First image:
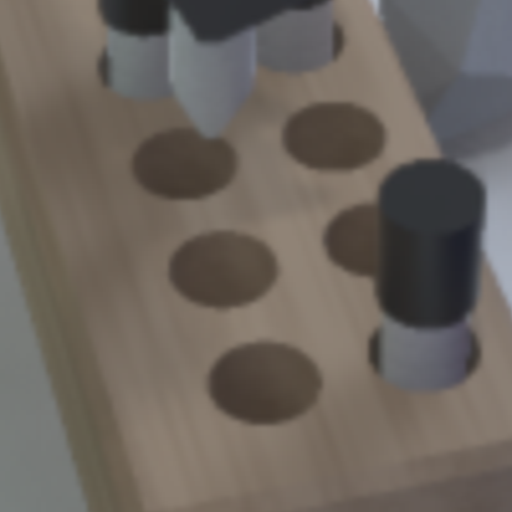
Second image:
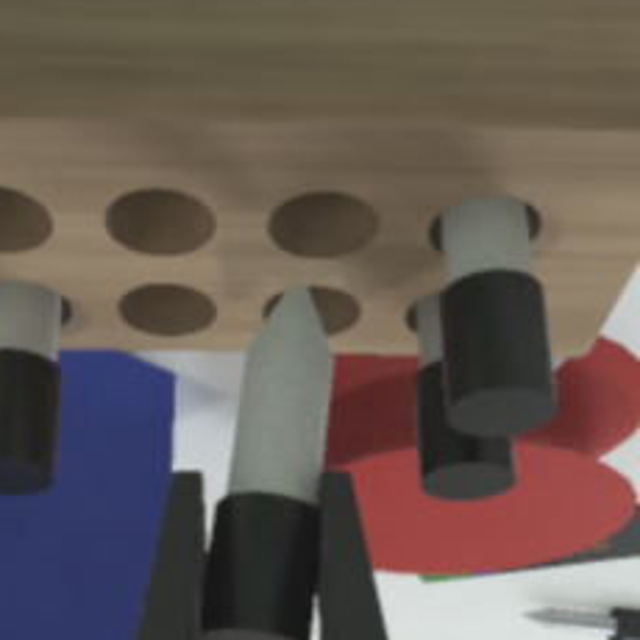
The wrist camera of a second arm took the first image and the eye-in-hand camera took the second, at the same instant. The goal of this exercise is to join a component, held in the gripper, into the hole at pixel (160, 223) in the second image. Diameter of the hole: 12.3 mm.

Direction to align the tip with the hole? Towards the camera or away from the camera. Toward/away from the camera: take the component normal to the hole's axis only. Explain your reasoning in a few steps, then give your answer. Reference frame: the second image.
The second image: tip at (298, 290), hole at (160, 223)
The first image: tip at (210, 130), hole at (223, 269)
Let g be the gap along the axis, d the offset away from the second image's camera, and s the offset to the right in the second image
s ≈ 15.3 mm
In the second image it looks 6.2 mm out along the axis: 0.81 g + 0.59 d - 0.04 s = 6.2
In the first image it looks -1.0 mm across the axis (right is positive): 0.97 d - 0.23 s = -1.0
Solving: g = 6.5 mm, d = 2.6 mm
Answer: Towards

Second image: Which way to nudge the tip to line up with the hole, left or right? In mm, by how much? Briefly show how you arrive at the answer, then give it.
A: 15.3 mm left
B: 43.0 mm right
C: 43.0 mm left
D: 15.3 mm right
Tip at (298, 290), hole at (160, 223)
Gap along the axis ≈ 6.6 mm
Pushed straight in, it lands at (298, 240)
Its miss has a component of 137.8 px right
Scale that way ≈ 9.03 px/mm
Offset = 137.8 / 9.03 = 15.3 mm
Answer: A

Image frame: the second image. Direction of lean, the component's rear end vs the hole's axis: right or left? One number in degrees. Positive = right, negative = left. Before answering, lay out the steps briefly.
Tip at (298, 290)
30 mm back along its center line: (265, 545)
If it were straight, that would be at (302, 547)
The difference has a component of 36.9 px left
At about 10.05 px/mm, that's 36.9 / 10.05 = 3.7 mm
Its rear end leans asin(3.7 / 30) = 7° that way, so its tip points right
Answer: -7
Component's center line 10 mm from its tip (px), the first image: (212, 69)
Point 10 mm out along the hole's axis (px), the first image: (221, 202)
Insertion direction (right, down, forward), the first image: [0.00, 0.64, 0.77]
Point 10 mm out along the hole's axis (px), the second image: (157, 301)
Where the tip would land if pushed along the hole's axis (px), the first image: (212, 174)
